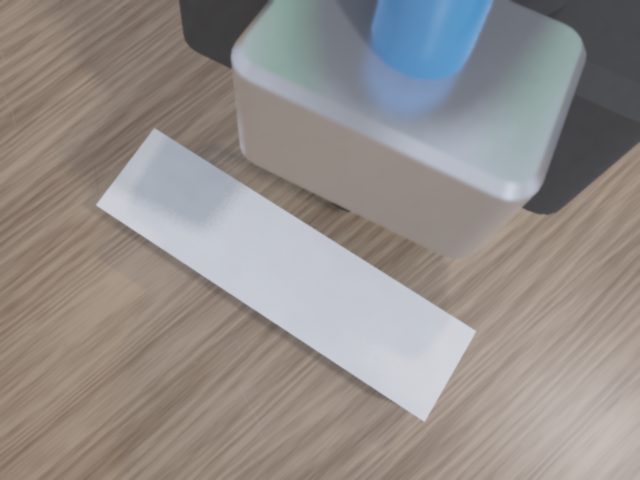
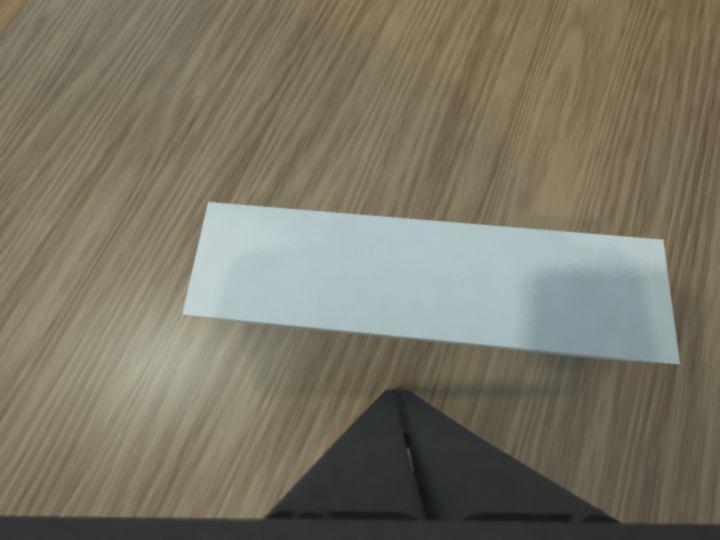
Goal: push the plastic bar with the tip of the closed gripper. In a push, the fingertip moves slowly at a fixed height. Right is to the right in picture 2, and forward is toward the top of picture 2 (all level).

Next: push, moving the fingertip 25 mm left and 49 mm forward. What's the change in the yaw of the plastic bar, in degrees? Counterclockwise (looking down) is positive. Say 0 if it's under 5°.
-22

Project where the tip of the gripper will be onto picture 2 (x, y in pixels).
[329, 259]

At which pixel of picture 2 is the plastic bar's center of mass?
[417, 285]

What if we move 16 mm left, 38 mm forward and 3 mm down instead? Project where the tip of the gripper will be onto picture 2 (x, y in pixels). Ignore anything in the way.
[350, 288]

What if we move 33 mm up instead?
[407, 416]
